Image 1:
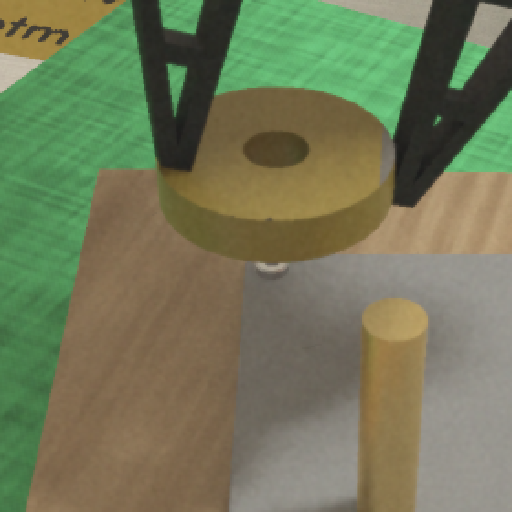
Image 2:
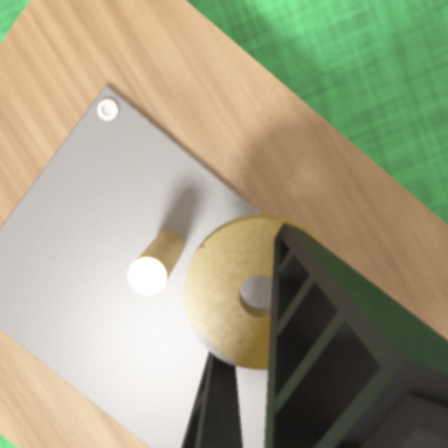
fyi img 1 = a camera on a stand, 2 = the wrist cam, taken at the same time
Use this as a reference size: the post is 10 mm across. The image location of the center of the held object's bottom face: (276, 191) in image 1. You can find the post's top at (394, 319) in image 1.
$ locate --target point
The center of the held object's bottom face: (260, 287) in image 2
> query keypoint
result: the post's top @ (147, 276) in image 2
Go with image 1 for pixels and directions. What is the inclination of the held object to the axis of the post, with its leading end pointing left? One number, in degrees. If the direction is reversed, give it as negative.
0
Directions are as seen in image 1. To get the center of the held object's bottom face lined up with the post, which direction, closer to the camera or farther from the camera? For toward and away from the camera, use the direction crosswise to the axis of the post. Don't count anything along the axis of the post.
Closer
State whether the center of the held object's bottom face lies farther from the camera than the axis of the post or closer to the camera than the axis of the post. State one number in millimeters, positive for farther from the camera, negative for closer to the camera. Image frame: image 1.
23.1
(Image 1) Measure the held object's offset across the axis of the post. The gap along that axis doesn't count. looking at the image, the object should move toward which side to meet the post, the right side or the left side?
the right side
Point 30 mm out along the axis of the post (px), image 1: (402, 155)
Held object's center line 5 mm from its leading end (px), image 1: (276, 166)
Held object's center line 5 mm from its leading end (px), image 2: (260, 293)
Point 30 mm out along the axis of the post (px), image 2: (124, 308)
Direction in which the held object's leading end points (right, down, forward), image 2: [0.10, -0.24, 0.96]
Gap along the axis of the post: 6.5 mm
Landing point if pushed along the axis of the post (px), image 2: (261, 281)
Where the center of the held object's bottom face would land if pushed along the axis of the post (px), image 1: (277, 224)
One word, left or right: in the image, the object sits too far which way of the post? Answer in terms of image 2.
right
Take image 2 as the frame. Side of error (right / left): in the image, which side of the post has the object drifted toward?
Right
